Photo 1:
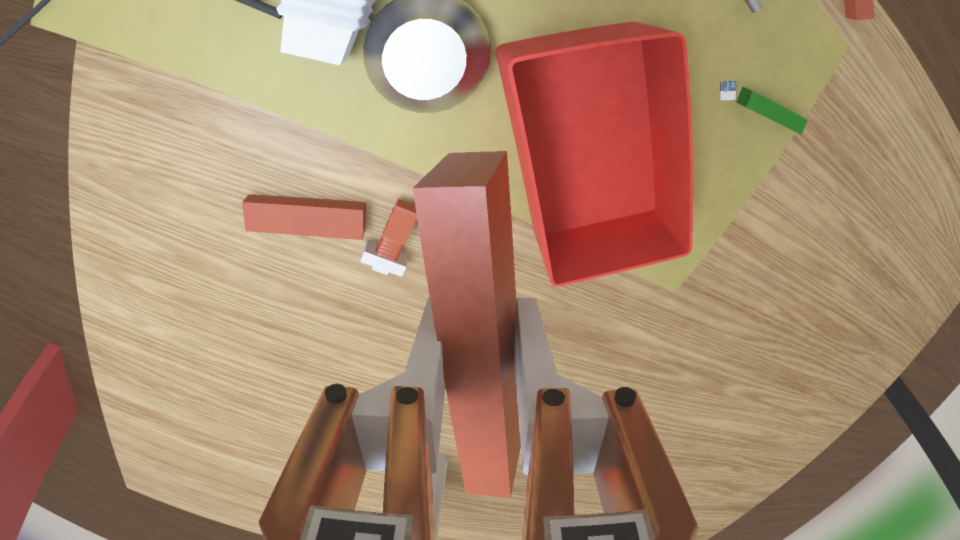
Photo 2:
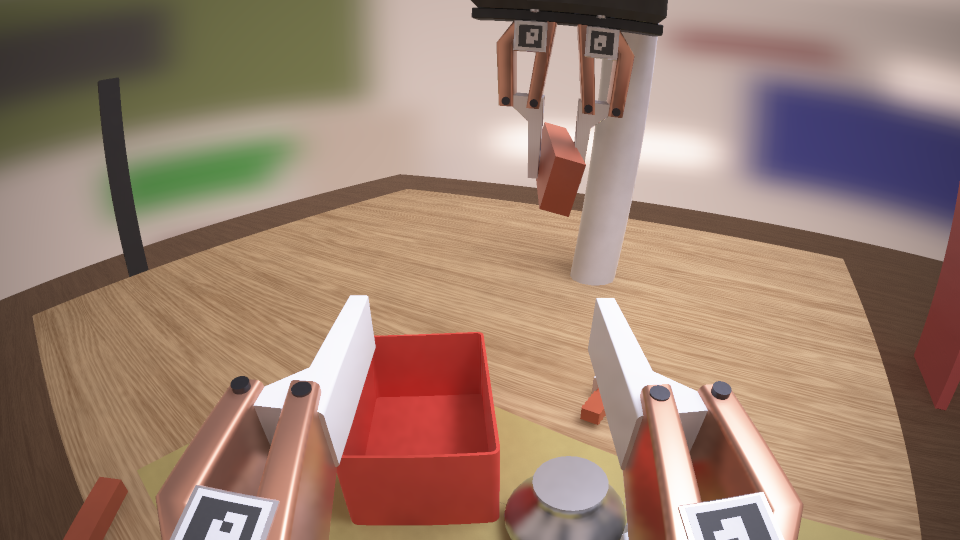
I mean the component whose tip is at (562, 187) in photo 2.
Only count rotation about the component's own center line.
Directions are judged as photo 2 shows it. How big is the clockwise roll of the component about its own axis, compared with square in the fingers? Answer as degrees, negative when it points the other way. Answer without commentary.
11
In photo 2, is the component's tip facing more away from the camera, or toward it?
toward
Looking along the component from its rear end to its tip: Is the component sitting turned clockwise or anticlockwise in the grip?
anticlockwise
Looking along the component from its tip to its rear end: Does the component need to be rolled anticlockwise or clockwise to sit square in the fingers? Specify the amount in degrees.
anticlockwise, 11 deg
